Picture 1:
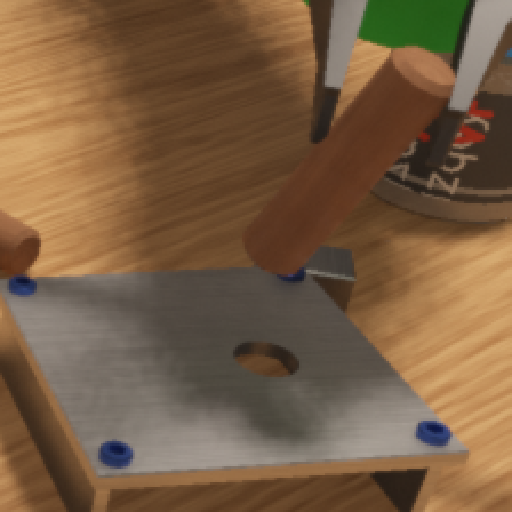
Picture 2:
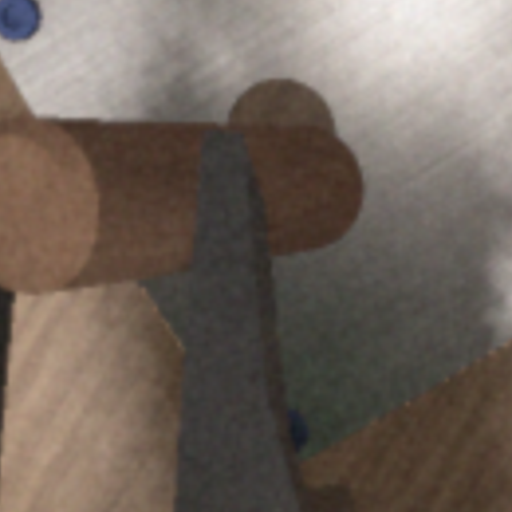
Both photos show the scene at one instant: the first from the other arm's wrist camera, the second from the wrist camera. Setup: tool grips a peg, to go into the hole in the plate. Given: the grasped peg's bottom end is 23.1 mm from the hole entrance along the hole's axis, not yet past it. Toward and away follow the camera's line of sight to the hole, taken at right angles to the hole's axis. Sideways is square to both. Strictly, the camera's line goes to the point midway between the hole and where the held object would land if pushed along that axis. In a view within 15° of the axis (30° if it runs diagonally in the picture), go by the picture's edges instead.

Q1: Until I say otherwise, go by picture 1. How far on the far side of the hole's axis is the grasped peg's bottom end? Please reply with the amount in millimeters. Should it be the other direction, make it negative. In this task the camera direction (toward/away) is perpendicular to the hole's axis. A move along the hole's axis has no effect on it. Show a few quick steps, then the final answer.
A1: Tip at [266, 256], hole at [266, 358]
Gap along the axis ≈ 23.1 mm
Pushed straight in, it lands at [242, 344]
Its miss has a component of 8.1 px away from the camera
Scale that way ≈ 2.28 px/mm
Offset = 8.1 / 2.28 = 3.6 mm
Answer: 3.6

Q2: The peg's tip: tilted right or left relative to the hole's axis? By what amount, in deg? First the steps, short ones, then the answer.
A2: Tip at [266, 256]
50 mm back along its center line: [420, 76]
If it were straight, that would be at [328, 32]
The difference has a component of 100.7 px right
At about 5.54 px/mm, that's 100.7 / 5.54 = 18.2 mm
Its back end leans asin(18.2 / 50) = 21° that way, so its tip points left
Answer: 21° left

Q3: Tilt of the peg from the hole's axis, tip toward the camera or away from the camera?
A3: Away

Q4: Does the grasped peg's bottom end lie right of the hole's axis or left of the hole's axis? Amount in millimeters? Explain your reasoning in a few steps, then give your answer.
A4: Tip at [266, 256], hole at [266, 358]
Gap along the axis ≈ 23.1 mm
Pushed straight in, it lands at [242, 344]
Its miss has a component of 26.9 px left
Scale that way ≈ 4.67 px/mm
Offset = 26.9 / 4.67 = 5.8 mm
Answer: 5.8 mm left
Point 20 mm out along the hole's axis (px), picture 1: [288, 281]
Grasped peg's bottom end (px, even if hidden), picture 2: [311, 186]
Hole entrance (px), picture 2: [280, 132]
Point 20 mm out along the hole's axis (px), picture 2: [263, 151]
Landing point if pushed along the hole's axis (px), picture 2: [325, 159]
